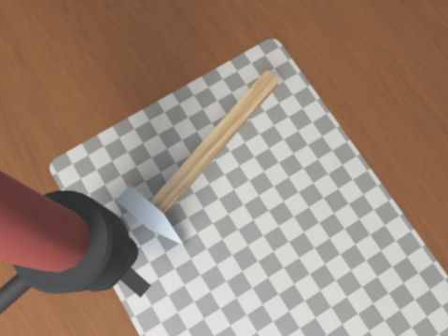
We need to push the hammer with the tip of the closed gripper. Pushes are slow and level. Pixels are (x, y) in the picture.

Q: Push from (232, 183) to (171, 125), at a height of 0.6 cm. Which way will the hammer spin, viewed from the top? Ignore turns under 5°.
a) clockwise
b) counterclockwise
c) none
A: b
